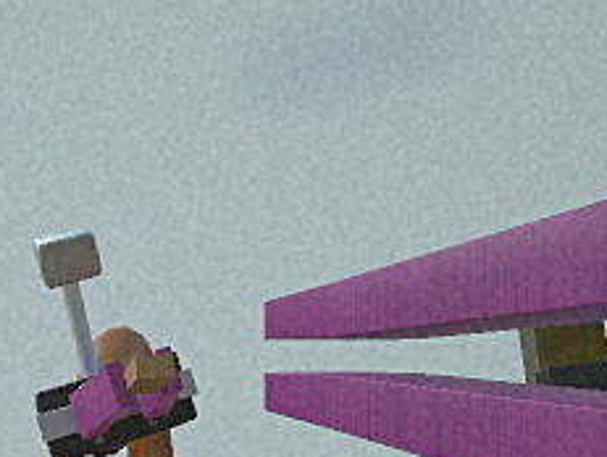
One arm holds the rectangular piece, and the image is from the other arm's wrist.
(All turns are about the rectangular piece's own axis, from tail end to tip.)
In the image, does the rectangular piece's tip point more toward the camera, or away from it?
toward

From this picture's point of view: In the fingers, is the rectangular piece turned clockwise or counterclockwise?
clockwise
